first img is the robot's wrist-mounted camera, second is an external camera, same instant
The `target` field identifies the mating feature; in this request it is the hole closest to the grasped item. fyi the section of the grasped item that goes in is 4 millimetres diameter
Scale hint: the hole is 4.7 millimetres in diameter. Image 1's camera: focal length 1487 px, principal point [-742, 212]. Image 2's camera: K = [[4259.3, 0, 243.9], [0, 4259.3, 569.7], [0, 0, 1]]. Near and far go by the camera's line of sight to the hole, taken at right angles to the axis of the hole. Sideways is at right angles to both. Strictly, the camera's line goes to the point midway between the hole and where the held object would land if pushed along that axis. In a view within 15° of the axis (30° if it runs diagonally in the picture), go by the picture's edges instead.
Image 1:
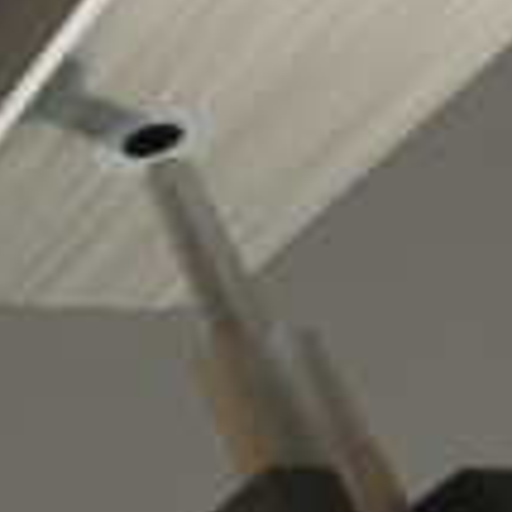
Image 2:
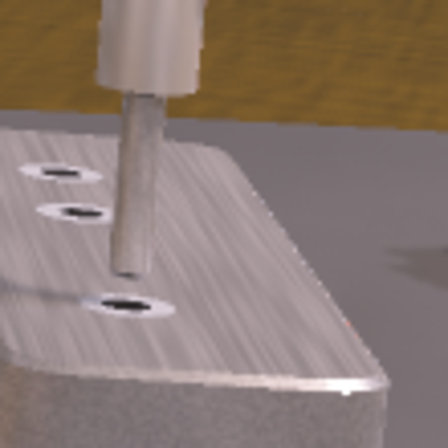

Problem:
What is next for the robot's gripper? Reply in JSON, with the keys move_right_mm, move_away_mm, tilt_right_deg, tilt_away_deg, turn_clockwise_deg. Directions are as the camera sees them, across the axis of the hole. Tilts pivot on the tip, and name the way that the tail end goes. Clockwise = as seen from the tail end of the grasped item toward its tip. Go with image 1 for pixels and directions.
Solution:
{"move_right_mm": 0.0, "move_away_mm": 0.1, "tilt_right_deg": 0, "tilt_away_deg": 0, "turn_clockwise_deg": 0}

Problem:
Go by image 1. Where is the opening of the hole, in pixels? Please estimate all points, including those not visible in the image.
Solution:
[152, 140]

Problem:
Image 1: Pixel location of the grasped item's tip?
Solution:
[164, 167]

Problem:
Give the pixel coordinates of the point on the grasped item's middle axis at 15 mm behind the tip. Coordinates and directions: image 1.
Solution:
[238, 323]

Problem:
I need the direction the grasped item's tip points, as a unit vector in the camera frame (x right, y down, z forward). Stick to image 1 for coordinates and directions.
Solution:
[-0.02, -0.81, 0.58]

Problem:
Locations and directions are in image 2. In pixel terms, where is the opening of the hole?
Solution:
[126, 305]

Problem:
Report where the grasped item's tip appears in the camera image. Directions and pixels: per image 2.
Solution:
[128, 275]

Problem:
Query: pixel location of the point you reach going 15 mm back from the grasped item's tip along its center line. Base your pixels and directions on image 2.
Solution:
[143, 117]

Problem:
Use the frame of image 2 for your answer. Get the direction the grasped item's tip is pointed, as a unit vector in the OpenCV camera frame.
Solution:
[-0.10, 0.96, 0.26]

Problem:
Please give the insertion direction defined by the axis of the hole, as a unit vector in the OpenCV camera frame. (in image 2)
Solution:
[-0.10, 0.96, 0.27]

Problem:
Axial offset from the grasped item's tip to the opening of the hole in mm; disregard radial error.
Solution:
2.9 mm

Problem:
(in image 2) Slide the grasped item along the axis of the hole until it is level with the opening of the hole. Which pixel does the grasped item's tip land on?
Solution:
[125, 305]

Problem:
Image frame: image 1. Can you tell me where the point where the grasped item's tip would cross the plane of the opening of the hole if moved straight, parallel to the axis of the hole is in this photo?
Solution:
[152, 140]
